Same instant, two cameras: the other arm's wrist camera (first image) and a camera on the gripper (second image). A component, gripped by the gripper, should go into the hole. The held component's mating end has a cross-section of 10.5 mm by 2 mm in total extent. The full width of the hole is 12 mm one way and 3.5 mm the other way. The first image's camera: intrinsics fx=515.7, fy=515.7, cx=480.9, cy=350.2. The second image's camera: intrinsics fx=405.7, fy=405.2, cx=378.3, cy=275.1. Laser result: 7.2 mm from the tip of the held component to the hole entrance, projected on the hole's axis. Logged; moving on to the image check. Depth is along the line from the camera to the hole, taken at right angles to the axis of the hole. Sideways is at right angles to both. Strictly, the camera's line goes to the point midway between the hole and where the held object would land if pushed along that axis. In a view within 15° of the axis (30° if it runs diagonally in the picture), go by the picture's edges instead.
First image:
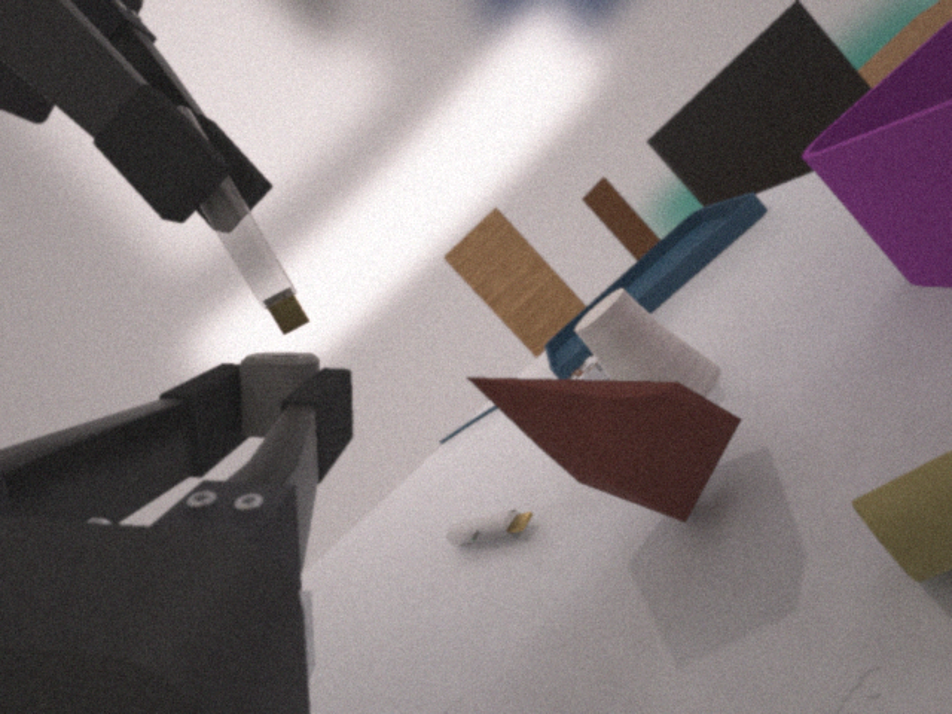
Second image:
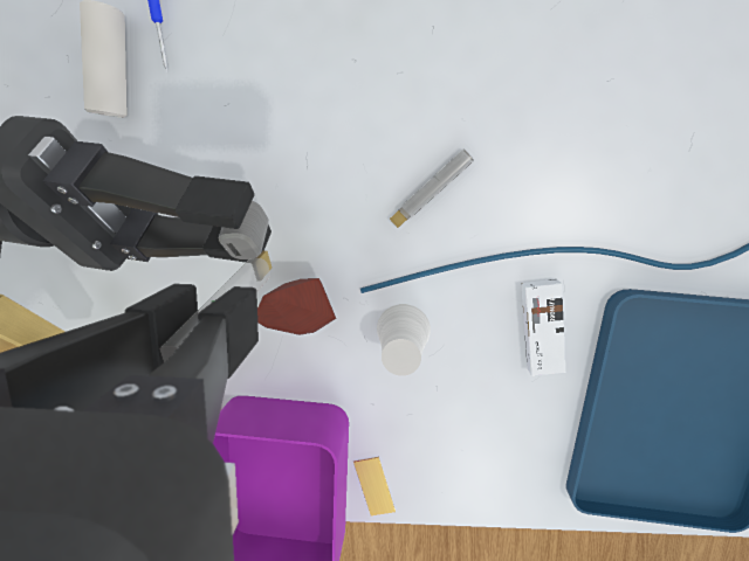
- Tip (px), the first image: [297, 328]
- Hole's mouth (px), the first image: [278, 356]
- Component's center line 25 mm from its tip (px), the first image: [260, 266]
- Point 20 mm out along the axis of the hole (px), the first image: [277, 293]
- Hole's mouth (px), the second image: [233, 249]
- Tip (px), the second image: [268, 259]
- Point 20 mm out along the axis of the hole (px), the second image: [224, 281]
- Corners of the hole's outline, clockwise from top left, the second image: [225, 243], [231, 243], [241, 255], [235, 256]
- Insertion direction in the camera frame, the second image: [0.05, -0.85, 0.52]
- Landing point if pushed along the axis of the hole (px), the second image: [270, 247]
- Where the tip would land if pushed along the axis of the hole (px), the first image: [297, 348]

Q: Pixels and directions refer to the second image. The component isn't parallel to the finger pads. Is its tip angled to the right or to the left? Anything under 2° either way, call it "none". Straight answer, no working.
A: Right

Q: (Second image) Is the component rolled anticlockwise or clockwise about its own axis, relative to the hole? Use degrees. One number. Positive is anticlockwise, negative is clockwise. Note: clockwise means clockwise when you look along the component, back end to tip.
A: 1

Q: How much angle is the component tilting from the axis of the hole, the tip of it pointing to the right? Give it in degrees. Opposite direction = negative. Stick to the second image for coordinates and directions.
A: 18

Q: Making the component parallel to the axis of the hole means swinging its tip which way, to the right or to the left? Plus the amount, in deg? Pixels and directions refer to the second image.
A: 18° left

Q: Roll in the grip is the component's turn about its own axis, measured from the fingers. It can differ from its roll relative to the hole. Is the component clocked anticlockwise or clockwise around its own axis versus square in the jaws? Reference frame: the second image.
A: Anticlockwise

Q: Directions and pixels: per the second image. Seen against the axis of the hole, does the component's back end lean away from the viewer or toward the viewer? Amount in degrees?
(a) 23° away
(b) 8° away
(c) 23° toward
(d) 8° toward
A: c

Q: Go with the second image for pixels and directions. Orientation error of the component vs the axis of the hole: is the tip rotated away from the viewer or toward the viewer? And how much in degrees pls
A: 23° away

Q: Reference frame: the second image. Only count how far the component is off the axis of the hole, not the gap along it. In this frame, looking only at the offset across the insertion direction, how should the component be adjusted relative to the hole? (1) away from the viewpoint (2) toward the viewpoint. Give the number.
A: 1

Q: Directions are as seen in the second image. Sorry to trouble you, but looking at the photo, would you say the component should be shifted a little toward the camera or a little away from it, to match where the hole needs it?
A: away
